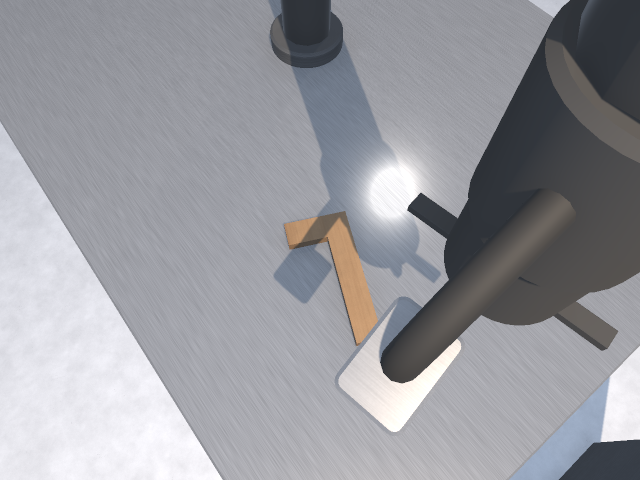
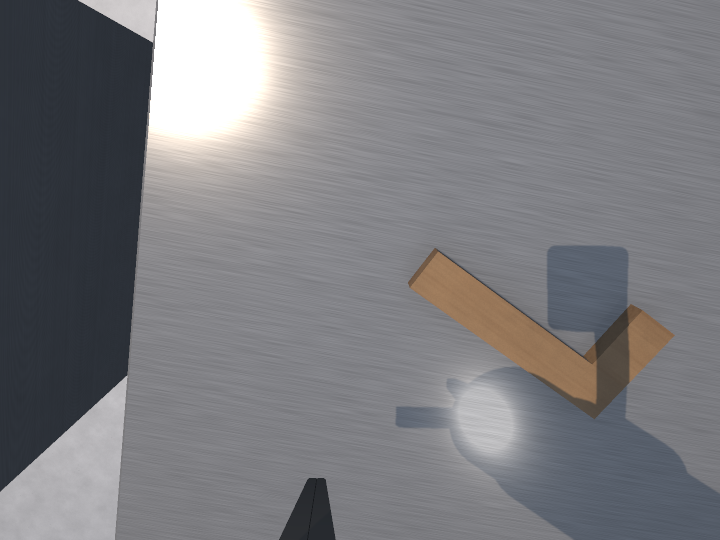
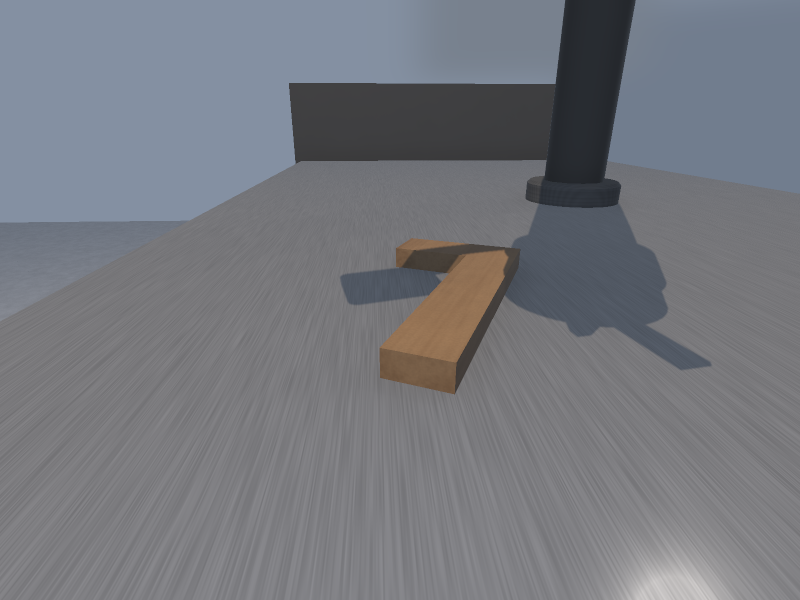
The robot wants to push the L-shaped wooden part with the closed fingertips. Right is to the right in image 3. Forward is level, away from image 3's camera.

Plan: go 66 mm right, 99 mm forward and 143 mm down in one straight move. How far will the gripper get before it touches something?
About 181 mm
